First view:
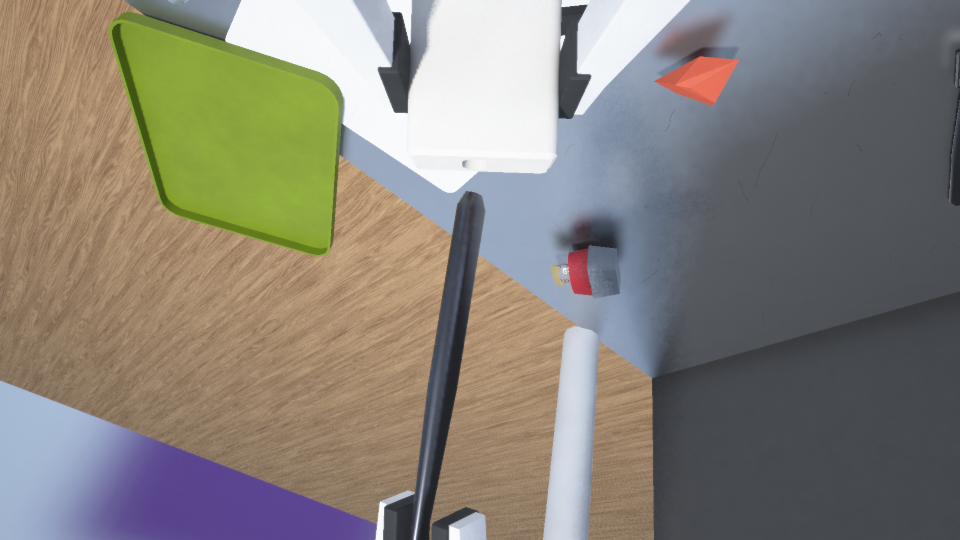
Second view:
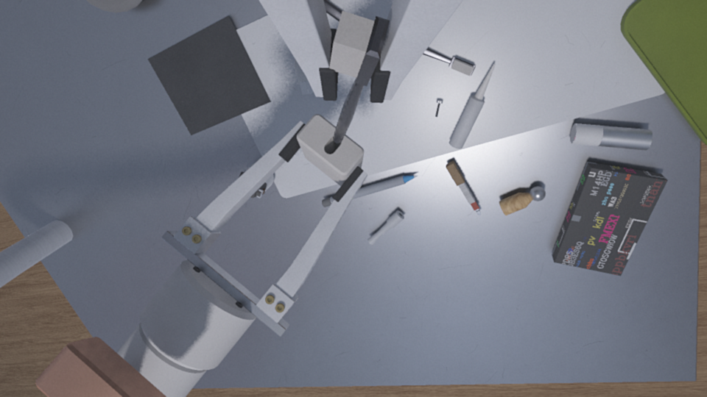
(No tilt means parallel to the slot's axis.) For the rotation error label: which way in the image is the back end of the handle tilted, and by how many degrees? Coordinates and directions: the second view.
Right, 5°
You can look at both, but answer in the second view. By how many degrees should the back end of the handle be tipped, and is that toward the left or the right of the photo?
5°, toward the left.
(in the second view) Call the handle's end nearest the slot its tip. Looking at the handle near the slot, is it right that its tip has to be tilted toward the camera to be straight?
Yes
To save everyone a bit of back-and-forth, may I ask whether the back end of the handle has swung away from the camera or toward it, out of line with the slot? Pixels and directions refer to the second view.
Toward
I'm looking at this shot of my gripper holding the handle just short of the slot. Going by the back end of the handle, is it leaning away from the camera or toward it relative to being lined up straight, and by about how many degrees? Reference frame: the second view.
Toward the camera, 5°
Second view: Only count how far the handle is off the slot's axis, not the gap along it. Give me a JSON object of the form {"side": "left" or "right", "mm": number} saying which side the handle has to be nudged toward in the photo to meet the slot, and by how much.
{"side": "left", "mm": 4.0}
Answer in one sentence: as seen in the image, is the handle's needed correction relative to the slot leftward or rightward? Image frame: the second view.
Its needed correction is leftward.
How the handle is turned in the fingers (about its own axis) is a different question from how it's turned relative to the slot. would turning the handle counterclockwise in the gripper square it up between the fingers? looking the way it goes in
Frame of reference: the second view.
yes
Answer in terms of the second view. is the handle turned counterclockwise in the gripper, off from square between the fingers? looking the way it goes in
no
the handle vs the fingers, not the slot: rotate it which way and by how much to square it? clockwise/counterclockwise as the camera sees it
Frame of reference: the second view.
counterclockwise, 13°
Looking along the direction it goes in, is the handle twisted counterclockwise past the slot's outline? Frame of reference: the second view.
Yes.
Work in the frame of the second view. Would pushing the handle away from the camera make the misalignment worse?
Yes
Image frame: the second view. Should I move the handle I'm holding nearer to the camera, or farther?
I should move it nearer.
